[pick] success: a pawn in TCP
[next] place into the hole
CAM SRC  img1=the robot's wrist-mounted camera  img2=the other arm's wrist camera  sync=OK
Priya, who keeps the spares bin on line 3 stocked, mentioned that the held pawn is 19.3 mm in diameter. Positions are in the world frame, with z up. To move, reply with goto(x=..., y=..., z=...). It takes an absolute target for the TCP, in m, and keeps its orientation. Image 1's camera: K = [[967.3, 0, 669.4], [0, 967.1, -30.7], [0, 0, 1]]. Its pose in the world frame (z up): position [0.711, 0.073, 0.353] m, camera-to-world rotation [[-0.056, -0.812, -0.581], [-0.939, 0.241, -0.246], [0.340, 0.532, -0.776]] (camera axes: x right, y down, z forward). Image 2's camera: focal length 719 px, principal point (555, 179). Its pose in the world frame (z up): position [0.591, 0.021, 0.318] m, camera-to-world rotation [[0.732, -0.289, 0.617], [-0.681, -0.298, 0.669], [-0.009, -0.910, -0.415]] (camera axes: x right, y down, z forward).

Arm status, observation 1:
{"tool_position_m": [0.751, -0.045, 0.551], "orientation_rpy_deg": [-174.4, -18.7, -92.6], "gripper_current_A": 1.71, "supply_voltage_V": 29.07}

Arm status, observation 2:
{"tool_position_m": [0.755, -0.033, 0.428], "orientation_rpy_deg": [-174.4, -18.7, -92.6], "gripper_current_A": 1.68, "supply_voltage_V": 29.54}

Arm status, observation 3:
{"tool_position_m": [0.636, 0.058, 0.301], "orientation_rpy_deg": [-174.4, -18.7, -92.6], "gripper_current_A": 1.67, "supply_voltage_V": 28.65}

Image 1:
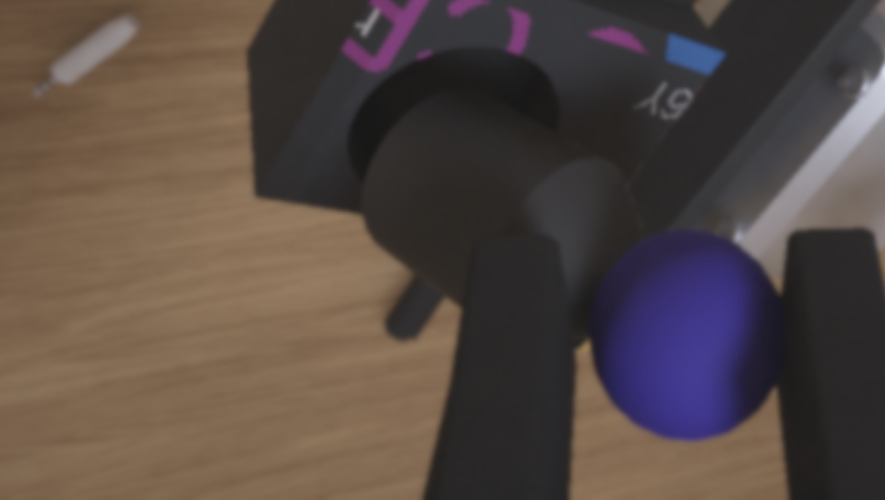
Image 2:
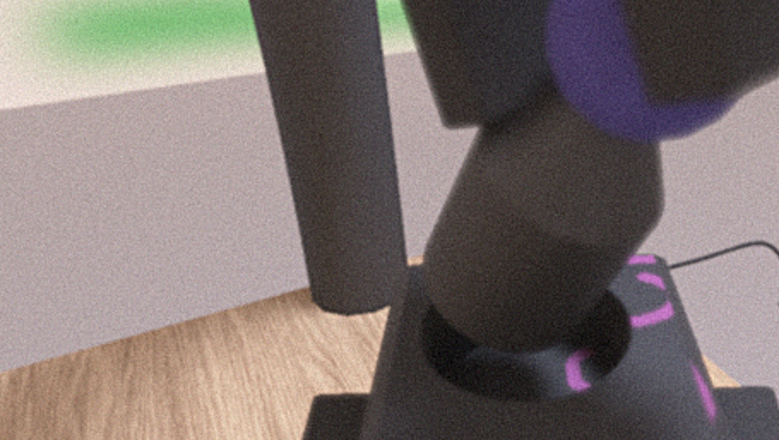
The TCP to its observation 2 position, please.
goto(x=0.755, y=-0.033, z=0.428)
